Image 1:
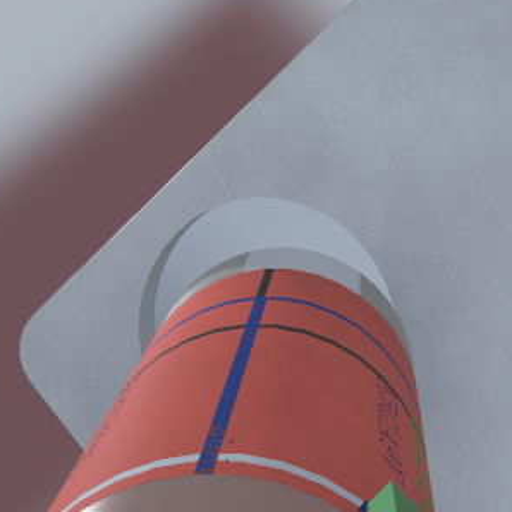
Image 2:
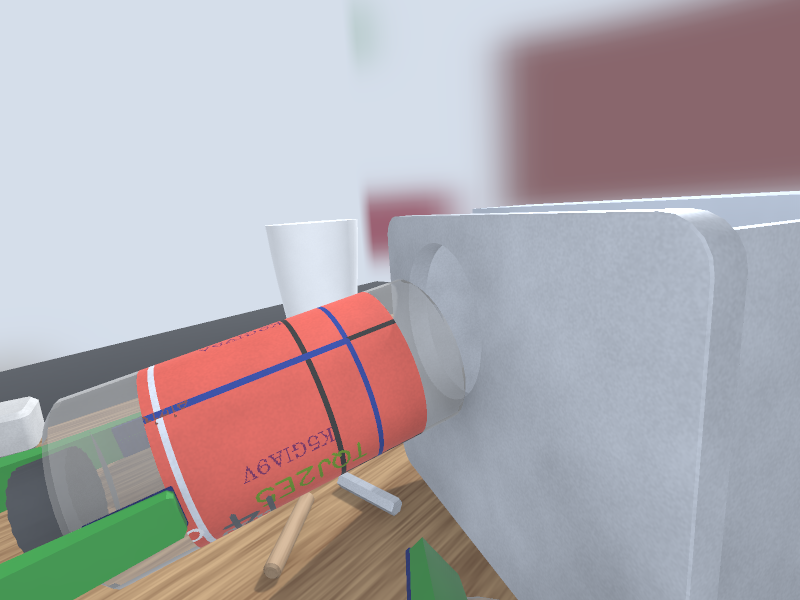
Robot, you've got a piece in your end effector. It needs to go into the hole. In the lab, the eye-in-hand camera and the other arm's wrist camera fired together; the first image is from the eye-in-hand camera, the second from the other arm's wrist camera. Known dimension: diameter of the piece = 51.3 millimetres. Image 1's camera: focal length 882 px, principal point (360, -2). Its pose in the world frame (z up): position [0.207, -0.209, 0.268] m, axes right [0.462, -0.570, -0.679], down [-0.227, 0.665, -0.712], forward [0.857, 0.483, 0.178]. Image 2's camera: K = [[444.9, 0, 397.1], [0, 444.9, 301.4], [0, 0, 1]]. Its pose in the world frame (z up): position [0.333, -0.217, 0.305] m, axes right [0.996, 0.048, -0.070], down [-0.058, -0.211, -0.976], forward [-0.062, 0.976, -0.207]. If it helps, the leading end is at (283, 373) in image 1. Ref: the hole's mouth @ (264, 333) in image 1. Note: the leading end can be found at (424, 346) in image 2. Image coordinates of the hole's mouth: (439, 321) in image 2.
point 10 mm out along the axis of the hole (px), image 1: (249, 348)
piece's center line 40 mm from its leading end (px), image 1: (260, 485)
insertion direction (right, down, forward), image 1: [0.19, 0.07, 0.98]
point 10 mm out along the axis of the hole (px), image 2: (413, 325)
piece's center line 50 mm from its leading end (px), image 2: (289, 405)
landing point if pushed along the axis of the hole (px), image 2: (440, 343)
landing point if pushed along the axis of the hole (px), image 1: (292, 362)
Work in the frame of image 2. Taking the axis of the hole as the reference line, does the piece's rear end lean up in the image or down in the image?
down
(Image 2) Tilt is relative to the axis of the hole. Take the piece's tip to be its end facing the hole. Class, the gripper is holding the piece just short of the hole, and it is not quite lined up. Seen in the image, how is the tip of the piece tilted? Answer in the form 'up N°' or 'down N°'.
up 11°
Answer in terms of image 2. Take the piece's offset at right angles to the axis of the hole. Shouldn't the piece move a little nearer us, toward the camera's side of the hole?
Yes
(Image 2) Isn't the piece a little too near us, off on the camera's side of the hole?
No
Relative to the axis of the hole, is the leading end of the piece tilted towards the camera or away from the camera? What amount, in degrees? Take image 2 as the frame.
away, 2°
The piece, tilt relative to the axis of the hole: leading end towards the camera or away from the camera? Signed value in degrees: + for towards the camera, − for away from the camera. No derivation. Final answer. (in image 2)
-2
